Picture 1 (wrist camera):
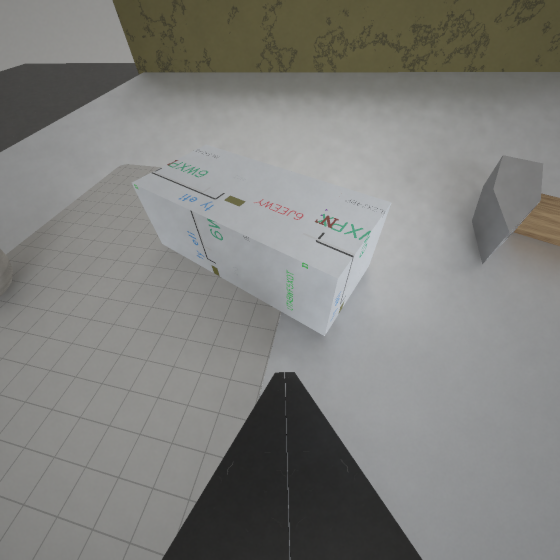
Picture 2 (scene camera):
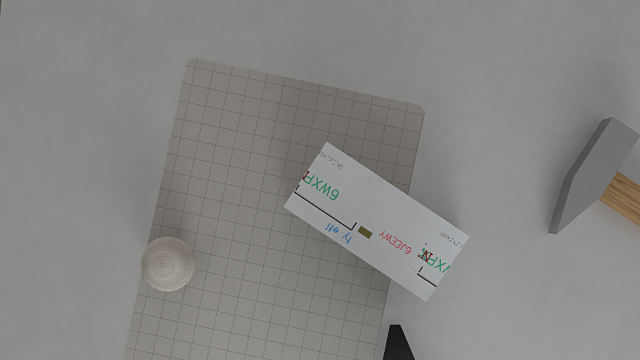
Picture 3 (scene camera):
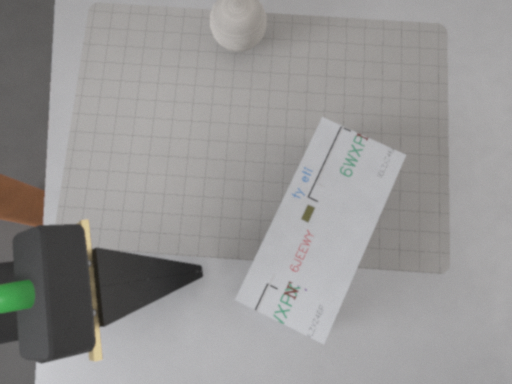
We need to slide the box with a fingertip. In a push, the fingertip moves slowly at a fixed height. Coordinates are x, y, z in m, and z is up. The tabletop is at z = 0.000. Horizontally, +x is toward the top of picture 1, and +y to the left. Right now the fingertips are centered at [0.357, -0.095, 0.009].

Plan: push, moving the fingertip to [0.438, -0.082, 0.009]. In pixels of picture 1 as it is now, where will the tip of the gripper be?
[265, 265]

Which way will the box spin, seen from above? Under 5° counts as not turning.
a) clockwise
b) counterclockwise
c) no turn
b

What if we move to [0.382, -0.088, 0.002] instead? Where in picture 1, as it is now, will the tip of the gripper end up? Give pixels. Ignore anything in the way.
[272, 338]

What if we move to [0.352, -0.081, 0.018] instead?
[256, 379]

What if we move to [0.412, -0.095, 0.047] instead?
[283, 253]

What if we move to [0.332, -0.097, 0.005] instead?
[290, 431]
